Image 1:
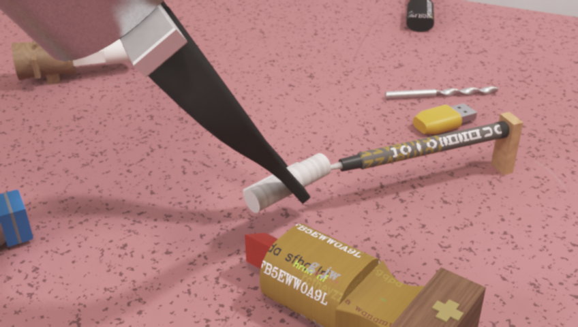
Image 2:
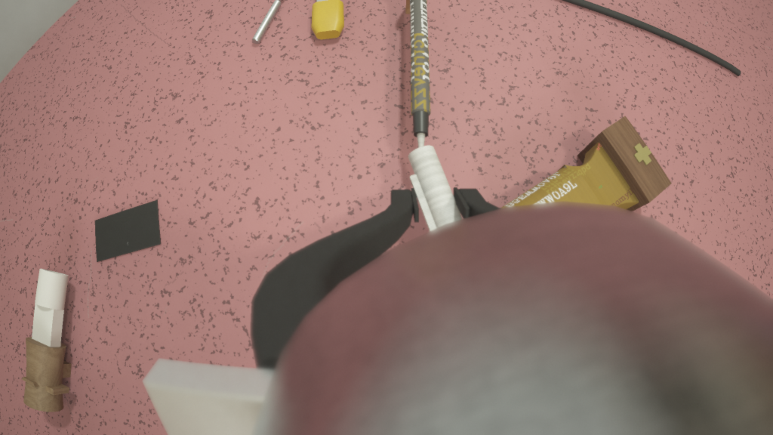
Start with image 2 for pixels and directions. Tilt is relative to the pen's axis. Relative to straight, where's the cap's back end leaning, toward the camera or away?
It's leaning away from the camera.

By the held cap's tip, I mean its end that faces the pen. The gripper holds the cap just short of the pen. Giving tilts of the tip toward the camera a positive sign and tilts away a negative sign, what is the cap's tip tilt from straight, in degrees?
+2°

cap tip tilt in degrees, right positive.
-20

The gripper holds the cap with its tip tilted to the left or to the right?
The tip is tilted to the left.

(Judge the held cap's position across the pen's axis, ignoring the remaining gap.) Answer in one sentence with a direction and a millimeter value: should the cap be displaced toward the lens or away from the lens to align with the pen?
It should be displaced 3 mm away from the lens.

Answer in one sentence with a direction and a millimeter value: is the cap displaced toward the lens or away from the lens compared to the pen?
It is displaced 3 mm toward the lens.
